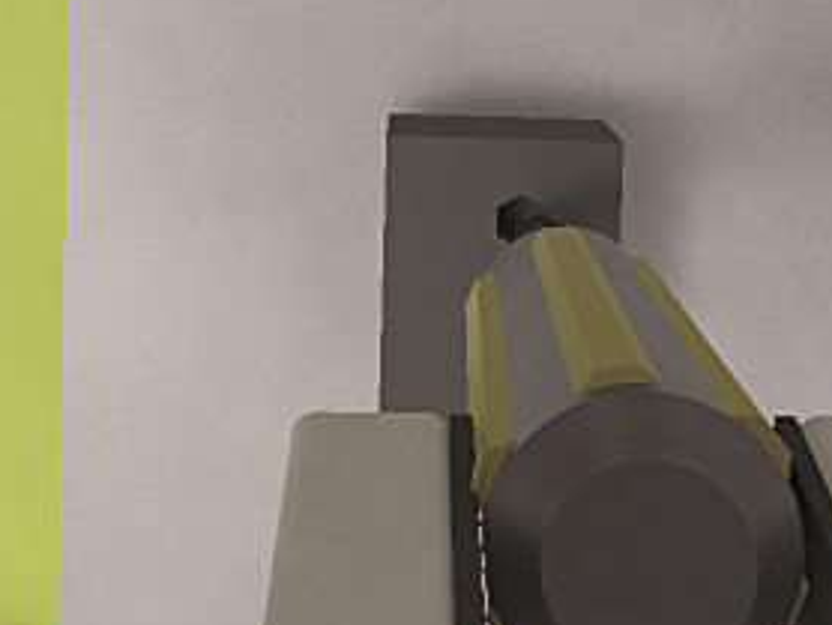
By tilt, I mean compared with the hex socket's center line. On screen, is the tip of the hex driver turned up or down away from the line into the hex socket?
down
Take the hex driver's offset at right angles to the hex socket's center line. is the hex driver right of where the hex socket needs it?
yes
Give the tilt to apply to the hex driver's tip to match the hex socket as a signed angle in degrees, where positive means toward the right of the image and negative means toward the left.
-2°
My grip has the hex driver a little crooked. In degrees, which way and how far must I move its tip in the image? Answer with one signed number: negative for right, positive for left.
2°
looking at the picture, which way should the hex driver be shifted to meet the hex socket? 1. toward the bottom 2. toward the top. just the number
2
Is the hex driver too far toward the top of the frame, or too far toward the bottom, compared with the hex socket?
Too far toward the bottom
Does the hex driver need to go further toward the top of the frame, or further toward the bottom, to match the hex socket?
Further toward the top
